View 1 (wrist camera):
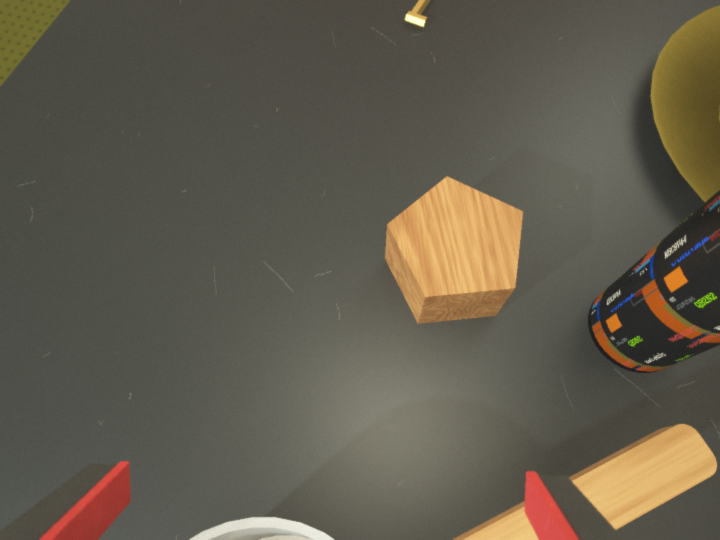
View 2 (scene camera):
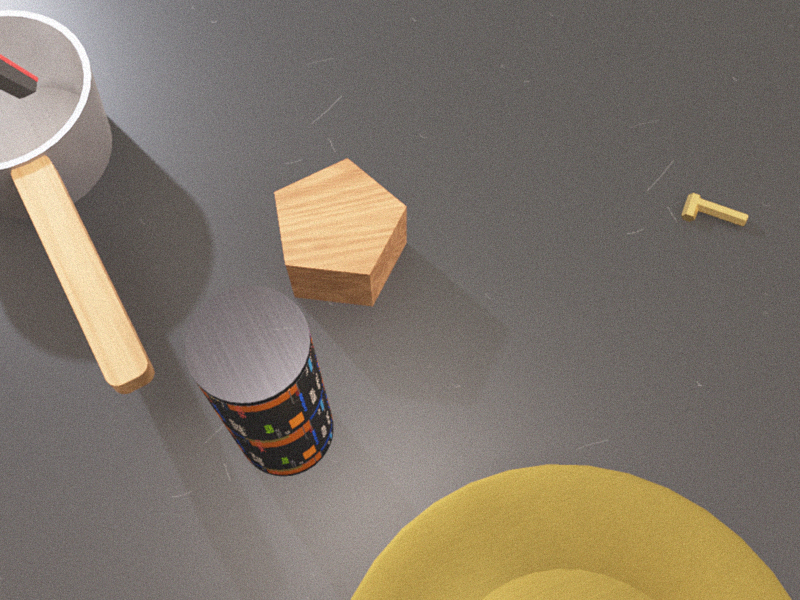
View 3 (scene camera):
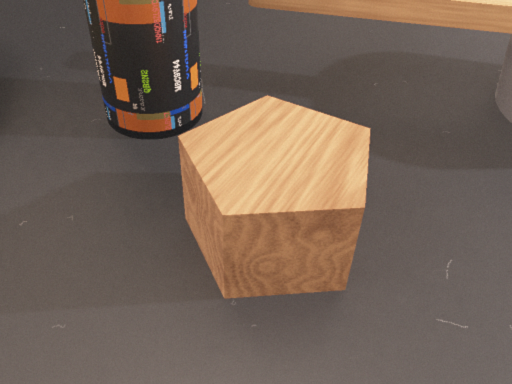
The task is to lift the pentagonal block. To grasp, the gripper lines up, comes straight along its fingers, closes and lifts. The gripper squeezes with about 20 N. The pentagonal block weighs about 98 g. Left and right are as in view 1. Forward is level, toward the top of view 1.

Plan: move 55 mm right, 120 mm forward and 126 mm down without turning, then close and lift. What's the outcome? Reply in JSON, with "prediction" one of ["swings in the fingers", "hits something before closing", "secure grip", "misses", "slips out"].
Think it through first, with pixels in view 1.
Open fingertips: (370, 250) and (532, 252)
Their height above the table: 37 mm
Way in: clear.
The fingers overlap it by 11 mm from their tips.
Width at the pads: 66 mm
Once gripped, the pads press on it about 20° from head-on.
Weight: about 98 g
Center of mass: (453, 255)
The pads can hold that.
Answer: {"prediction": "secure grip"}

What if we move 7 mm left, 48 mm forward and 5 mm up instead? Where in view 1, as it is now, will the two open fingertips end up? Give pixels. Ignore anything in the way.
(128, 277) and (474, 282)
